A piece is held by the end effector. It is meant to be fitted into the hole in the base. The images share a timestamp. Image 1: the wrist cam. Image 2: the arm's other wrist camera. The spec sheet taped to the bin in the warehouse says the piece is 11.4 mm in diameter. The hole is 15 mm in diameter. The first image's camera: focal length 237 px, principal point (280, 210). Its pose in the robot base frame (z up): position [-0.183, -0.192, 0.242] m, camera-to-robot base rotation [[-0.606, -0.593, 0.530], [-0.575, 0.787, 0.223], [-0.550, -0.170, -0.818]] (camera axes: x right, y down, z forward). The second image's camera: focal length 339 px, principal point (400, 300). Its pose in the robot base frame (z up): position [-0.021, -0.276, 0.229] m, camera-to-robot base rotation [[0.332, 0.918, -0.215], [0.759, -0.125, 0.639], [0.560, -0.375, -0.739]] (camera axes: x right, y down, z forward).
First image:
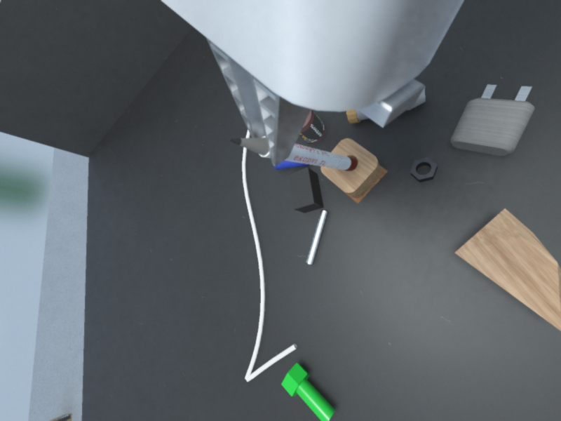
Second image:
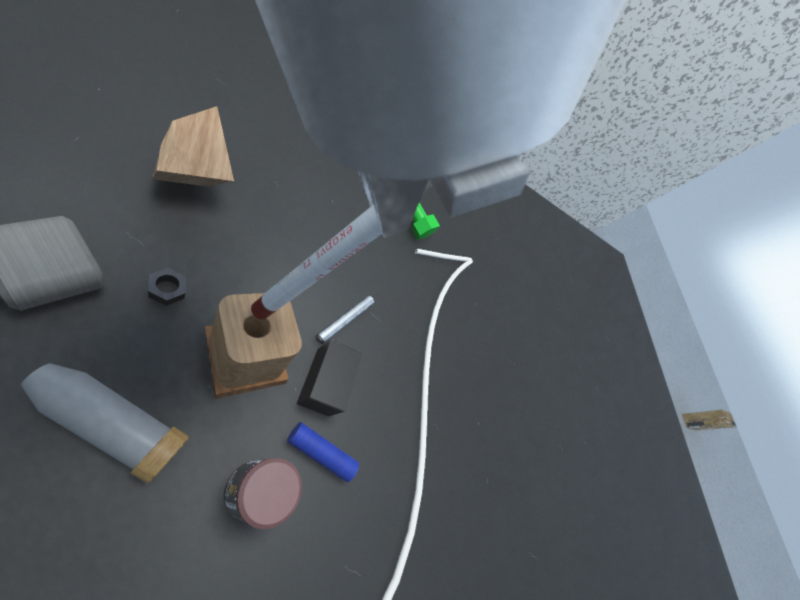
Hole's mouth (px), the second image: (257, 325)
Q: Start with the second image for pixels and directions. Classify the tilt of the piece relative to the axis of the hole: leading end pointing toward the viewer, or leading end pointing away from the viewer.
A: Toward
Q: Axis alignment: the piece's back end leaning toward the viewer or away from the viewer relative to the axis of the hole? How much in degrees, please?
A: Away, 3°
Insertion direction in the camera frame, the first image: [0.46, 0.07, 0.88]
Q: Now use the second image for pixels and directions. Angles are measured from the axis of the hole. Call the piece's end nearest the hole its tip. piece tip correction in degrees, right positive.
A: 16
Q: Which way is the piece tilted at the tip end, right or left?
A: Left
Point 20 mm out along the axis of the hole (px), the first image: (344, 157)
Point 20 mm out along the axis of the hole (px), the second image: (265, 309)
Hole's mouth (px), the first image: (349, 163)
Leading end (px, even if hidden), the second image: (259, 311)
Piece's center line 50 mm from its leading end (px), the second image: (310, 271)
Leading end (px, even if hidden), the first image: (351, 164)
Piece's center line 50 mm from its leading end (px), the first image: (321, 158)
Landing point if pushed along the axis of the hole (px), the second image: (256, 317)
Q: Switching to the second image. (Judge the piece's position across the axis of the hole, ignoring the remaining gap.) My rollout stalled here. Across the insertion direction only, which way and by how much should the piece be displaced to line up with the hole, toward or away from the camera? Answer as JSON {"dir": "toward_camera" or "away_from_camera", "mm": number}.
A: {"dir": "toward_camera", "mm": 5}
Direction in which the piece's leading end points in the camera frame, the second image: [-0.73, 0.41, 0.54]
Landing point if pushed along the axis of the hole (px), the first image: (353, 166)
